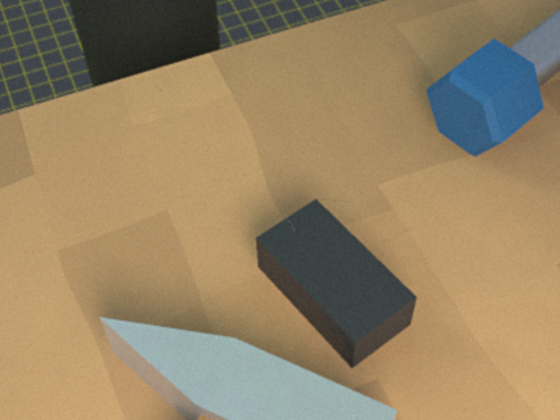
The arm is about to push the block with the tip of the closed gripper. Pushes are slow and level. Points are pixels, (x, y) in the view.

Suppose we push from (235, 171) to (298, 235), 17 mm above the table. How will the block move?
It slides along with almost no turn.
